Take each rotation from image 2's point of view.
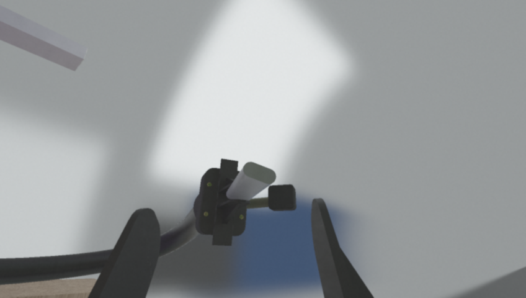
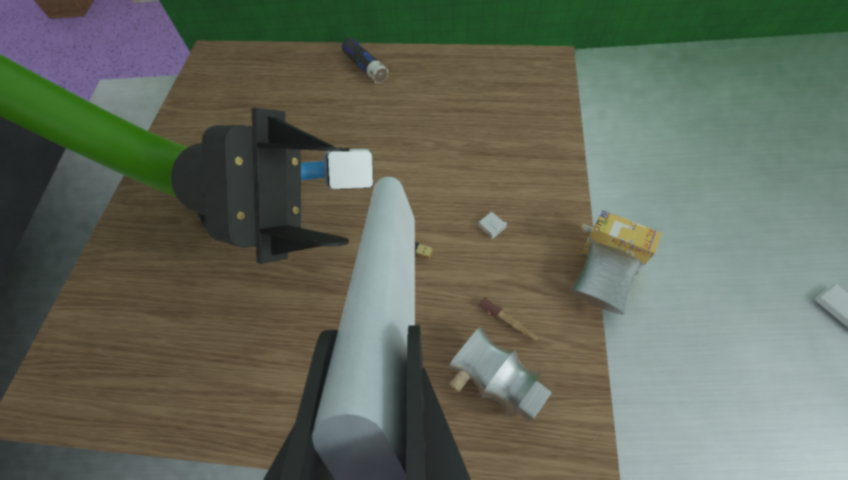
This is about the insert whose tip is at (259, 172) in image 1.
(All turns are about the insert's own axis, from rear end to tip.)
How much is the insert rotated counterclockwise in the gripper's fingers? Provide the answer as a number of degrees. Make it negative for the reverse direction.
15.5
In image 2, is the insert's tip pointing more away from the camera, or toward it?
away
